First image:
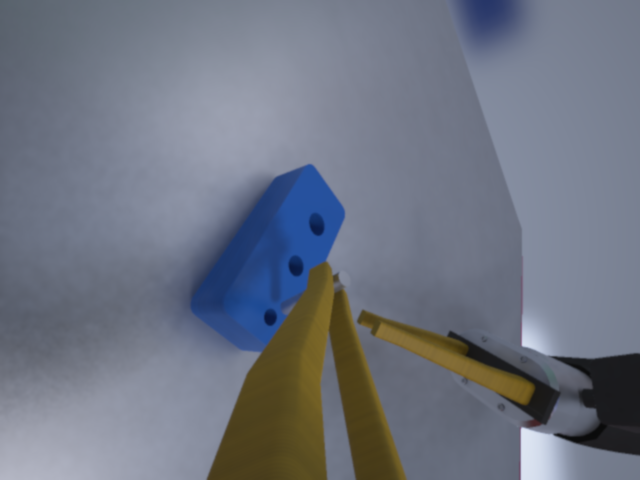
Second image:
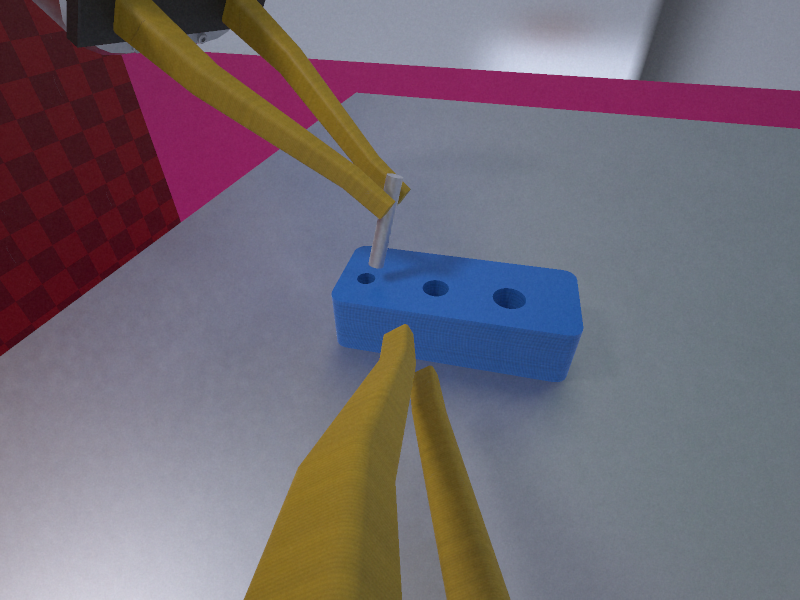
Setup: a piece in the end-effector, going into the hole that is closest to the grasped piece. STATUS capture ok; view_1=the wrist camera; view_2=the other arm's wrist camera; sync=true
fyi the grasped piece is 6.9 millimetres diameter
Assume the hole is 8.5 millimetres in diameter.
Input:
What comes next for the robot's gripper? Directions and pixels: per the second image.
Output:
Swing the piece's back end 13° left and 11° to the near side, pivoting on its leading end. Shift the piece 4.8 mm left and 1.3 mm to the far side. Then push it straight in.
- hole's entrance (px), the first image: (270, 317)
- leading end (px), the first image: (286, 308)
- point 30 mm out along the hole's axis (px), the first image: (316, 316)
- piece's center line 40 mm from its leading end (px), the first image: (344, 278)
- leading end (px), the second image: (375, 265)
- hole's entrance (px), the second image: (366, 278)
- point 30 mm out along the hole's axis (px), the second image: (362, 221)
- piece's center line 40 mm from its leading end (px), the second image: (394, 176)
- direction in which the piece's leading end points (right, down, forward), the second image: [-0.22, 0.86, 0.46]
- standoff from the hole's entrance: 8.2 mm
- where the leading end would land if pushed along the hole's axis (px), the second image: (376, 279)
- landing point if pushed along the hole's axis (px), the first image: (274, 308)
